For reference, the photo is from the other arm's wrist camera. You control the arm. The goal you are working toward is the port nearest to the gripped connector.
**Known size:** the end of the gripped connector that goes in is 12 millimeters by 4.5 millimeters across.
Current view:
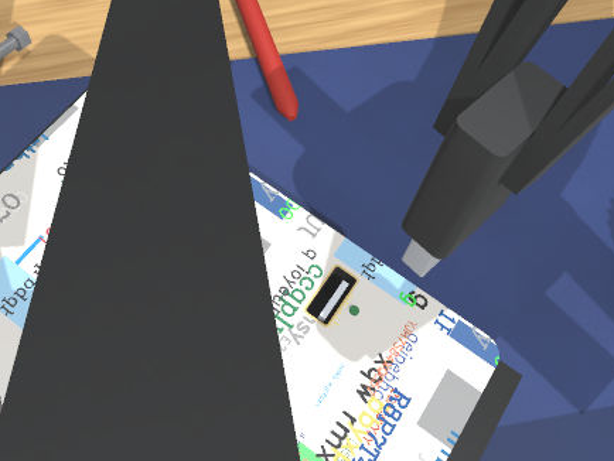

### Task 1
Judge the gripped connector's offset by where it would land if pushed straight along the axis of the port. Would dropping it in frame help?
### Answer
No
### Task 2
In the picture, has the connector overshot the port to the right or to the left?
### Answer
It has overshot to the right.
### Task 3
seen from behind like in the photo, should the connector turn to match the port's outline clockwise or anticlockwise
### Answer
anticlockwise
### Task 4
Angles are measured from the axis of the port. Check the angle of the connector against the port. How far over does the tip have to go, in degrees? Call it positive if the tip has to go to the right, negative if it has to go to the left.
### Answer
-3°
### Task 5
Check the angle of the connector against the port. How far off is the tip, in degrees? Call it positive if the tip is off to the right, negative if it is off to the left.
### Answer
+3°
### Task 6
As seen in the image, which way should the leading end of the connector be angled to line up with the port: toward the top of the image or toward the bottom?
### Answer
top
